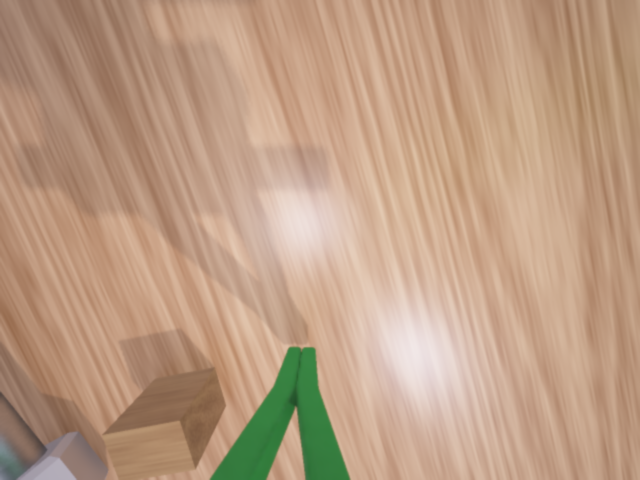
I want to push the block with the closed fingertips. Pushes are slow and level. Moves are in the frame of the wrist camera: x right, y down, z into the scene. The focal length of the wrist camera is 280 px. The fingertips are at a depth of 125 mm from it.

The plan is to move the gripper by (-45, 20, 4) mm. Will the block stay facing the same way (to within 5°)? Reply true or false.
true

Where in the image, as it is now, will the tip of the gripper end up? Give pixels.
(204, 397)

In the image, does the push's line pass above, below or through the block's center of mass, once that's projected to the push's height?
Through it
